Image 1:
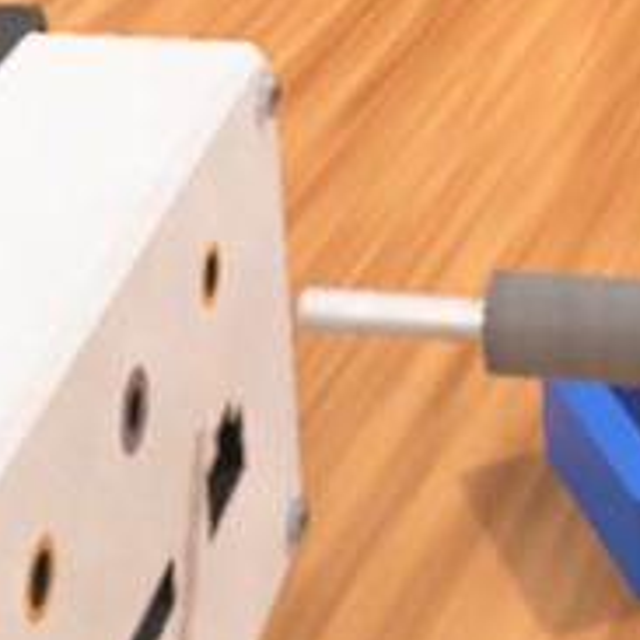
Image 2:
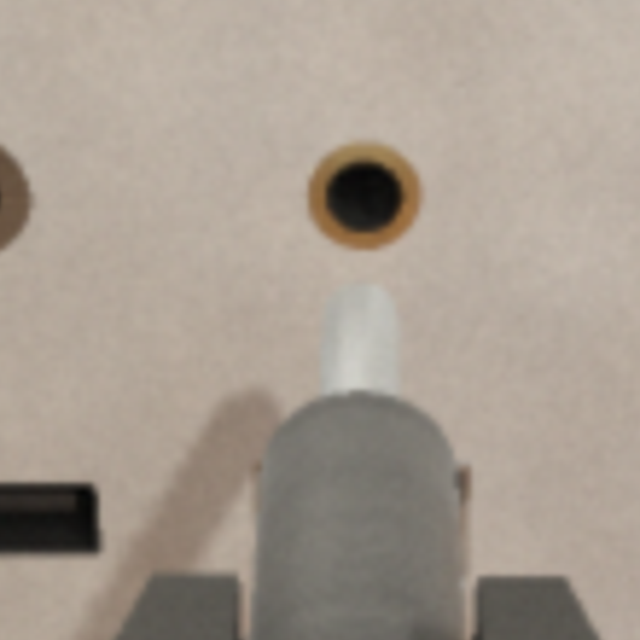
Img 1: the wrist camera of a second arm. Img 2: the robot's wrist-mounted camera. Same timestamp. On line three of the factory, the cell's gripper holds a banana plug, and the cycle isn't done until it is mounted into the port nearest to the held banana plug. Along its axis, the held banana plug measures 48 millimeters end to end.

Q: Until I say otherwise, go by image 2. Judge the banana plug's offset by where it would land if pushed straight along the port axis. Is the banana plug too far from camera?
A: Yes
